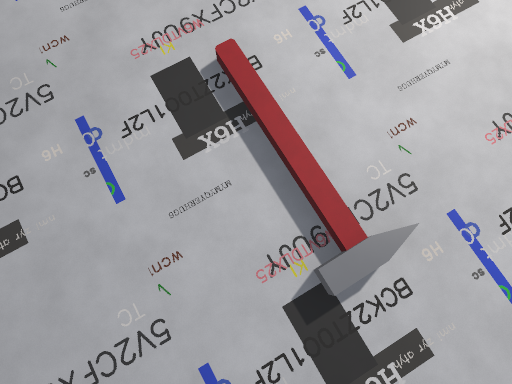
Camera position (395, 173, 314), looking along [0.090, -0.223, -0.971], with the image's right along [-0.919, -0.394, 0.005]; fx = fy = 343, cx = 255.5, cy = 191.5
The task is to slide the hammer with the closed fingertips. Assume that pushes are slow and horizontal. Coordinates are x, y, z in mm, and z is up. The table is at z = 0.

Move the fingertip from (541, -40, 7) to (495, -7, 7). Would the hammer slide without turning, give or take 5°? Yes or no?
Yes
